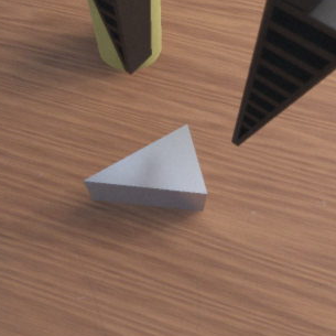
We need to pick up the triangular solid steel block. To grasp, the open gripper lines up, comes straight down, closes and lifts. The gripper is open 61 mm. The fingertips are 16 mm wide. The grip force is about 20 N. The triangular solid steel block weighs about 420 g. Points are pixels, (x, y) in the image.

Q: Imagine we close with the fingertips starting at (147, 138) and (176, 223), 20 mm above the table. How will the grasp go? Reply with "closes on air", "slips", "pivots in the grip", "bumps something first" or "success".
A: success
